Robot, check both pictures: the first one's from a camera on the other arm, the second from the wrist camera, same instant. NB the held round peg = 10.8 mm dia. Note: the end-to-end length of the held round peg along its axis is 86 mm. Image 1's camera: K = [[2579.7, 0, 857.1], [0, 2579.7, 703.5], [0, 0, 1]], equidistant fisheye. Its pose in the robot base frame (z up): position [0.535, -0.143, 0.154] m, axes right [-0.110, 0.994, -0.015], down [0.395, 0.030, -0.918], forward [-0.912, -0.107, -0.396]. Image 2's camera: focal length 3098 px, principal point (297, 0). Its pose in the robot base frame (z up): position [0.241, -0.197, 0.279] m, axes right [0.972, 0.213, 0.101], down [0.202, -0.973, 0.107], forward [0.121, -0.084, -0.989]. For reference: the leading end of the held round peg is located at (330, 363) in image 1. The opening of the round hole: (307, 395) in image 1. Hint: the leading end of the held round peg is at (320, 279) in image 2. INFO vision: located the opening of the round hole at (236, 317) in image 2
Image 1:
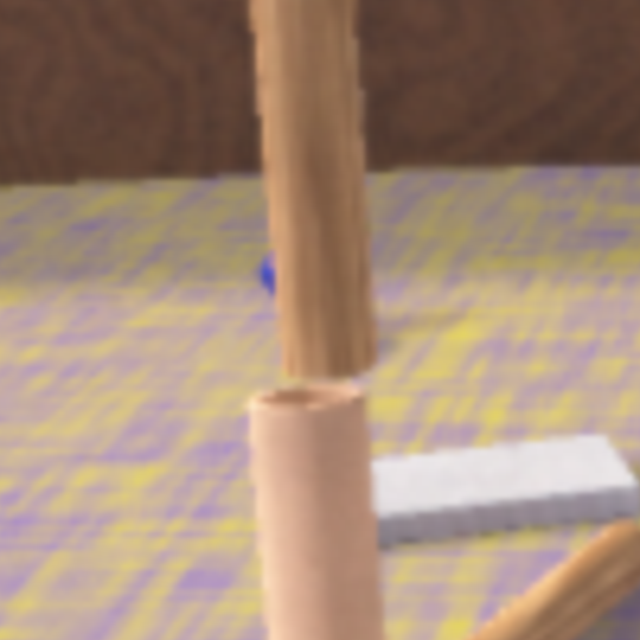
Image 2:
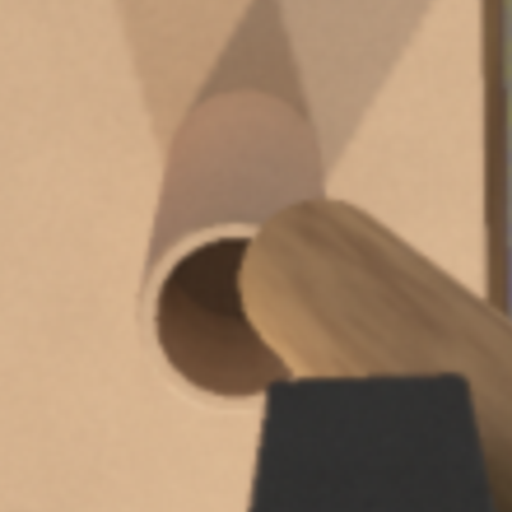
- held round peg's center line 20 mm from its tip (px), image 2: (388, 341)
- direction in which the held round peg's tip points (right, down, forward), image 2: [-0.20, -0.10, 0.98]
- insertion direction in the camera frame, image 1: [0.03, 0.95, 0.31]
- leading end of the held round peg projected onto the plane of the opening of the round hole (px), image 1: (333, 403)
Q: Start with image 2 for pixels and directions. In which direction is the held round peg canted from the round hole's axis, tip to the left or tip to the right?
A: left
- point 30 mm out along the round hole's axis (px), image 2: (230, 426)
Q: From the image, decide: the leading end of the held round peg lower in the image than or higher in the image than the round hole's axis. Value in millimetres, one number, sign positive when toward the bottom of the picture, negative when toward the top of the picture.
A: -3.6
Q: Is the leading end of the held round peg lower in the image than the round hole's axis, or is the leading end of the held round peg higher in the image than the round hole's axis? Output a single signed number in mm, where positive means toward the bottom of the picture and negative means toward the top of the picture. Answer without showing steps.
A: -3.6
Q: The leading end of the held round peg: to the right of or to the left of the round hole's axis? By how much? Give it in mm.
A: 5.6 mm right
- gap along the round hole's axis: 4.5 mm
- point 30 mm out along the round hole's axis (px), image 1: (288, 132)
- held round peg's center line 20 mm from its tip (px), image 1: (316, 191)
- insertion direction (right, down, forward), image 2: [-0.01, -0.11, 0.99]
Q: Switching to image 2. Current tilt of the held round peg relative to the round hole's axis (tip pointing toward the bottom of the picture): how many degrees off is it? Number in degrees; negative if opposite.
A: 1
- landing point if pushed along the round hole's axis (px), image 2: (319, 265)
